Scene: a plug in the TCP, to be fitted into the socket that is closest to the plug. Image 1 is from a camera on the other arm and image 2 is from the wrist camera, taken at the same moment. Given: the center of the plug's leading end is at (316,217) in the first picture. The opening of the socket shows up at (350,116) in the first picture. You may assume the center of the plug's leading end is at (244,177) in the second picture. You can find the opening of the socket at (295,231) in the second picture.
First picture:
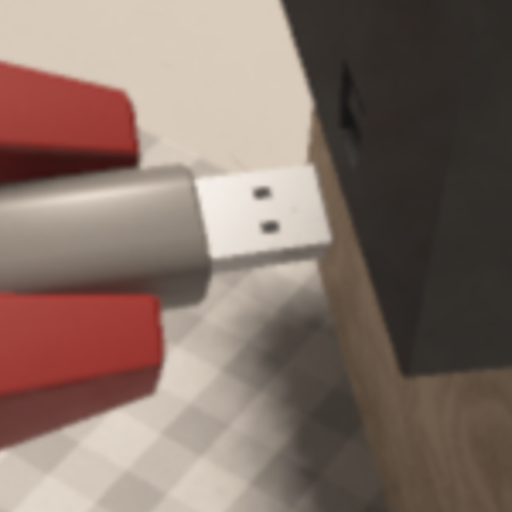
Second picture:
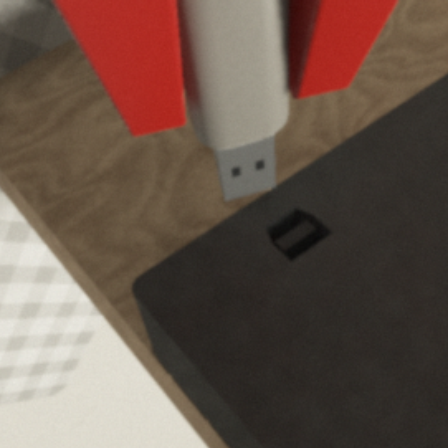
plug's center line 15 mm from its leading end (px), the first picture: (164,238)
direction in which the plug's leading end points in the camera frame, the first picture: [0.97, -0.14, 0.20]
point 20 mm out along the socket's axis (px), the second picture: (307,119)
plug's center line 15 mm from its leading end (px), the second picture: (236,95)
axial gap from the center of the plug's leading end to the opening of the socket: 2 mm
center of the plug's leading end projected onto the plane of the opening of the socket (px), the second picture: (244,187)
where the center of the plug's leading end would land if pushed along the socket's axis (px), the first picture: (338,215)

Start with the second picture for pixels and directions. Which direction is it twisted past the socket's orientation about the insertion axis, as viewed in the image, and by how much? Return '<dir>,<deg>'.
clockwise,24

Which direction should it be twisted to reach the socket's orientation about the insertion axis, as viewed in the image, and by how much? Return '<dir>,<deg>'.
counterclockwise,24

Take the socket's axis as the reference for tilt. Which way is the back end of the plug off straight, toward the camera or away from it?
Toward the camera, by 3°.

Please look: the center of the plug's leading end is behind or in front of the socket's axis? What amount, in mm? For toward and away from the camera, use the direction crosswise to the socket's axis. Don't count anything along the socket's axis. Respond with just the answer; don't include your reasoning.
9 mm behind

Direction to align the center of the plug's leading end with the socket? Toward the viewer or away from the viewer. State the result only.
toward

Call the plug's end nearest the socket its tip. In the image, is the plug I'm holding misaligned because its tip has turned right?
Yes
